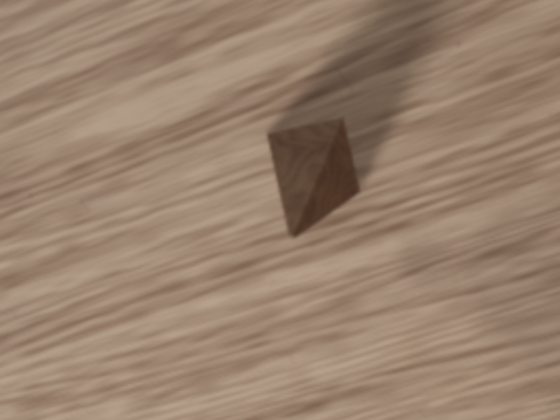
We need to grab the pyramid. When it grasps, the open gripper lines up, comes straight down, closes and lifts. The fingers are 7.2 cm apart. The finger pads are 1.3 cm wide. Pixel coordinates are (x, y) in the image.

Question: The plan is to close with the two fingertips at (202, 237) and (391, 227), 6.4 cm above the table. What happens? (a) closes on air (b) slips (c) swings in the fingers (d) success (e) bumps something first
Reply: d
